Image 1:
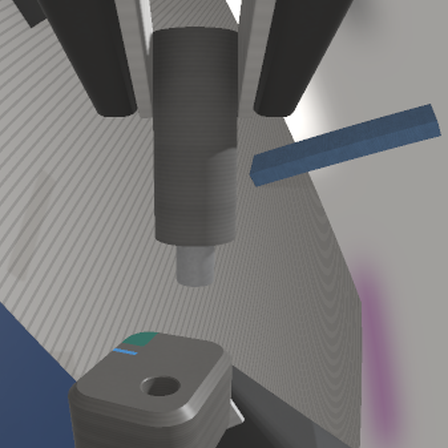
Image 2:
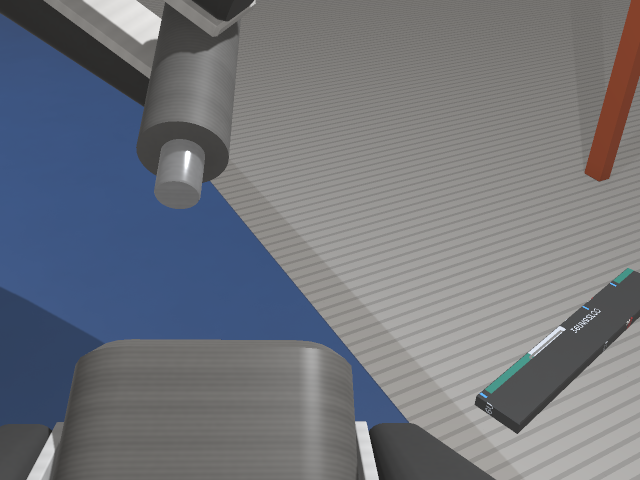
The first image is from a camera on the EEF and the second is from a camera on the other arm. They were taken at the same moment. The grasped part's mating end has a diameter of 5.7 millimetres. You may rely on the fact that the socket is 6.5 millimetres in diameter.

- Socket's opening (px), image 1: [160, 385]
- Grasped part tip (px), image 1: [195, 281]
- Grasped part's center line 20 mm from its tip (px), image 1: [195, 147]
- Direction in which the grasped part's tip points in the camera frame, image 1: [0.00, 0.94, 0.33]
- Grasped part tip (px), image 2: [177, 195]
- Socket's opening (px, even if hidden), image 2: [168, 365]
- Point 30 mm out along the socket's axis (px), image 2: [190, 169]
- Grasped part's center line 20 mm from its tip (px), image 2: [192, 87]
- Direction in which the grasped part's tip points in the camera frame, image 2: [0.02, 0.81, -0.59]
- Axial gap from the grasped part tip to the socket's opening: 19.9 mm
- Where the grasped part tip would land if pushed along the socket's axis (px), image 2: [159, 338]
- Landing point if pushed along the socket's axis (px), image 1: [195, 393]

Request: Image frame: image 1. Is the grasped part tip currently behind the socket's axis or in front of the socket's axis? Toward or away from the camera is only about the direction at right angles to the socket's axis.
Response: In front

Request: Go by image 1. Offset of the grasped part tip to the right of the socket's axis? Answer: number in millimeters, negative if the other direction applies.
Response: 5.9

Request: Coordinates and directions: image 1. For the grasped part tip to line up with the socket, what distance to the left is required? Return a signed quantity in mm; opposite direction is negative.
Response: 5.9

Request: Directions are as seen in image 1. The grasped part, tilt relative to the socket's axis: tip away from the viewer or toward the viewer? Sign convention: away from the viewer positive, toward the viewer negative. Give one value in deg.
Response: -1

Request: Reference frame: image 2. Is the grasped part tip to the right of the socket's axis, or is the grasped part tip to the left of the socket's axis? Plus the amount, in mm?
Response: 1.3 mm left

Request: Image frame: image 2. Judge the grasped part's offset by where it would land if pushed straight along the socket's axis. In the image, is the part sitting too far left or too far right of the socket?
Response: Left
